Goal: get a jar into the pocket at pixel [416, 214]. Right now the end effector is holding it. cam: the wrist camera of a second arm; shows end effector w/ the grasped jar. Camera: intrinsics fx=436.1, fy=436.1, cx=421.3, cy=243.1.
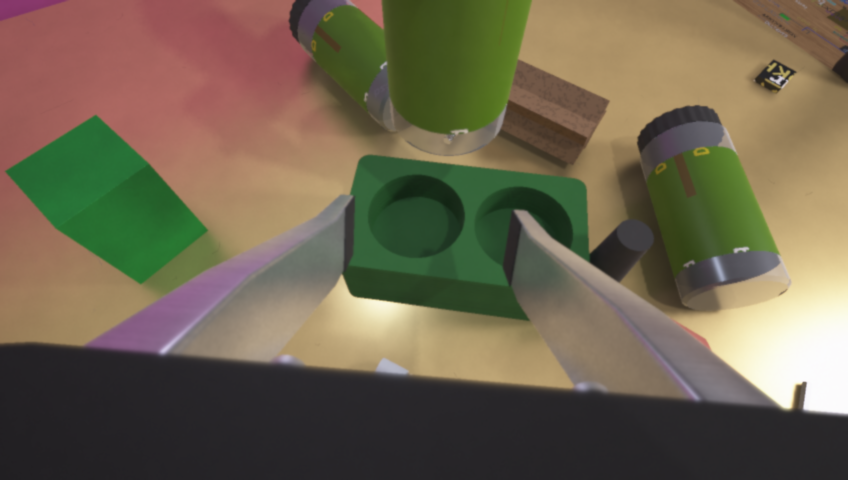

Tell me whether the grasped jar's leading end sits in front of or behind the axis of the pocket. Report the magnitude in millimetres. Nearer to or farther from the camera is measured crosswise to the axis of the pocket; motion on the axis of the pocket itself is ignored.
21 mm behind
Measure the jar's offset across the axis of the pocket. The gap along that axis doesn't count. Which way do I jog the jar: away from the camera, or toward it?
toward
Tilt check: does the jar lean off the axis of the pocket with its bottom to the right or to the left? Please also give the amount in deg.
0°
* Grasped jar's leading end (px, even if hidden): (446, 114)
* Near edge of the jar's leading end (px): (446, 155)
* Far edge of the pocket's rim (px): (418, 174)
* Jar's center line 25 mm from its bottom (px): (450, 67)
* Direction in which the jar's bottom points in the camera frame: [0.00, 0.45, 0.89]
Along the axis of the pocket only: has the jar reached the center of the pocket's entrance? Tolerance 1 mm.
No
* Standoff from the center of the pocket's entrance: 49 mm
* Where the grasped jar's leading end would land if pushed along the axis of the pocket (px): (441, 180)
